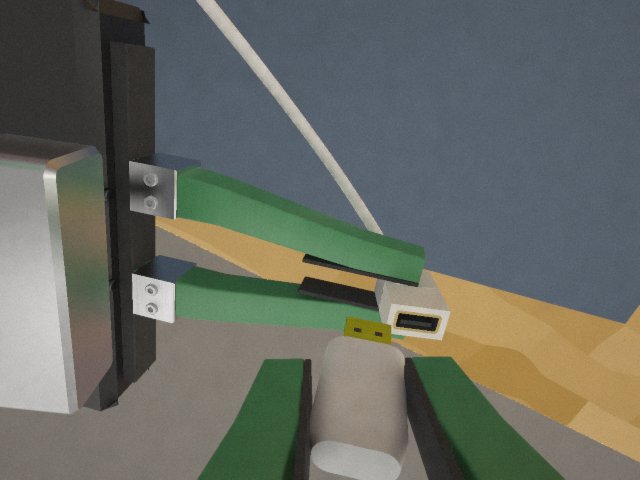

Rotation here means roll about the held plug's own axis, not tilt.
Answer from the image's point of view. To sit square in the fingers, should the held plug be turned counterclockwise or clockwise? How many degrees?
counterclockwise, 8°

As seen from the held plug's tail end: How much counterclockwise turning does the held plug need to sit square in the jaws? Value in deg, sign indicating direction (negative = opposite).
8

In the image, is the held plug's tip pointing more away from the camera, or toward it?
away

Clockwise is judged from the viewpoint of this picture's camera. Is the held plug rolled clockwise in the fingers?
yes
